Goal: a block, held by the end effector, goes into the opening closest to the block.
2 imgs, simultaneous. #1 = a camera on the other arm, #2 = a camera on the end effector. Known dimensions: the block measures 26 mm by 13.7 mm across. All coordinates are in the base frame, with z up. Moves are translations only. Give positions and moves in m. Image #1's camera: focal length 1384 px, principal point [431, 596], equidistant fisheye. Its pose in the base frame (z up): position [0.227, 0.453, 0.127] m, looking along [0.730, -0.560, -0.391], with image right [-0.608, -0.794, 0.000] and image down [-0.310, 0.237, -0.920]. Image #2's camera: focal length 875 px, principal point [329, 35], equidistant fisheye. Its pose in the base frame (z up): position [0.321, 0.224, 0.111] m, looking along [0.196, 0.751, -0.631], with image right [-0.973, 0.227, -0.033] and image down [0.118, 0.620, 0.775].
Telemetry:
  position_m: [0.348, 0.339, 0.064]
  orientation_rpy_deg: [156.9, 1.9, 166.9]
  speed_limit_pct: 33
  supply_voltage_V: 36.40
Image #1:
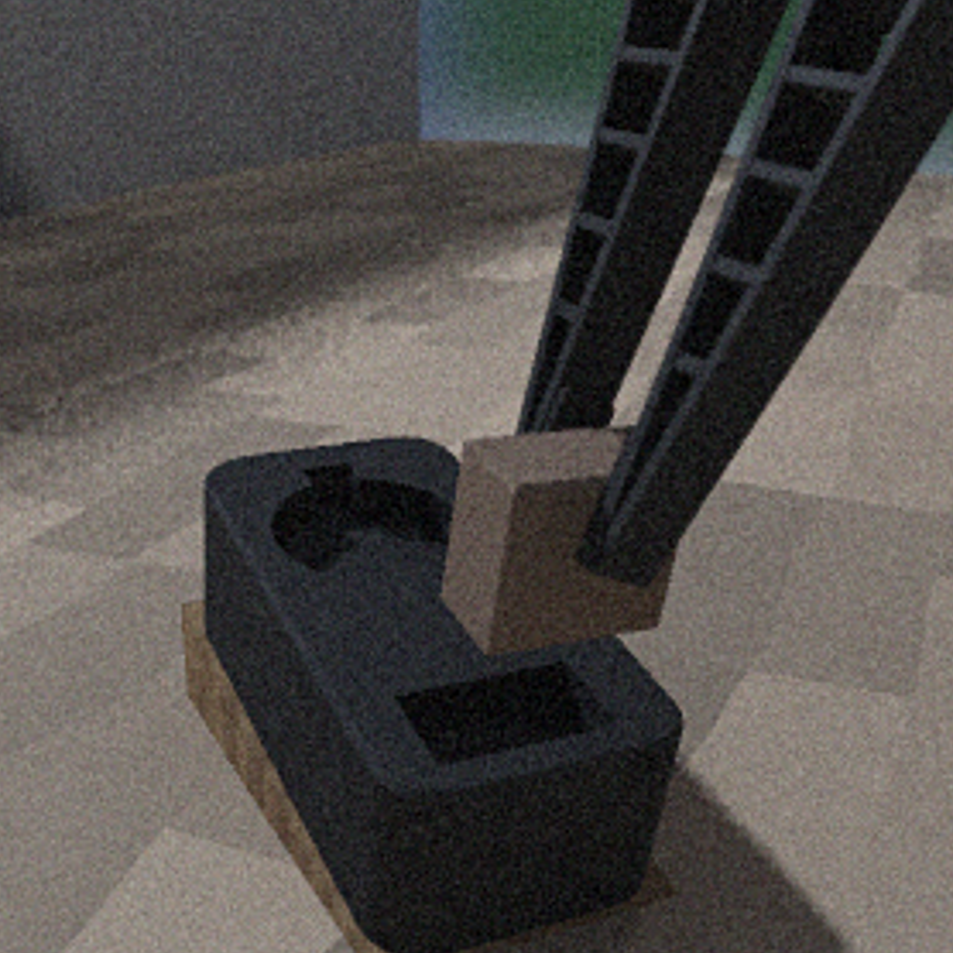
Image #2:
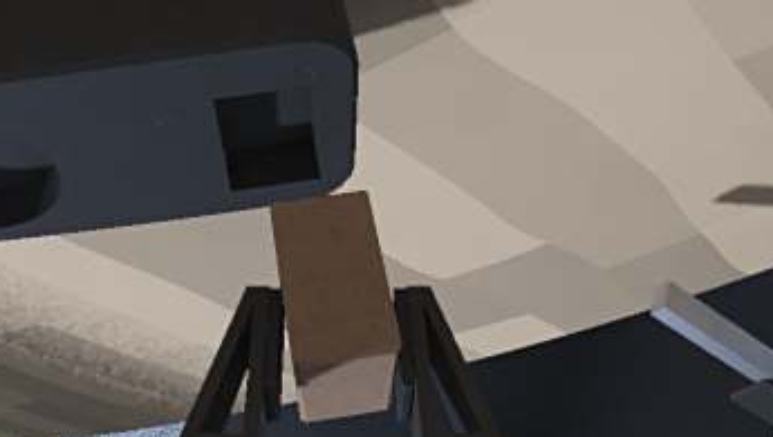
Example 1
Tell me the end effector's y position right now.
0.339 m
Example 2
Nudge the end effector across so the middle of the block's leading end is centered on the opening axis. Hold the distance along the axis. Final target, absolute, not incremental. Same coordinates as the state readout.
[0.353, 0.340, 0.065]
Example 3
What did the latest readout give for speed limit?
33%
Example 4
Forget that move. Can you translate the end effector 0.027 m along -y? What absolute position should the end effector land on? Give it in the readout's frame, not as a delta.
[0.348, 0.312, 0.064]
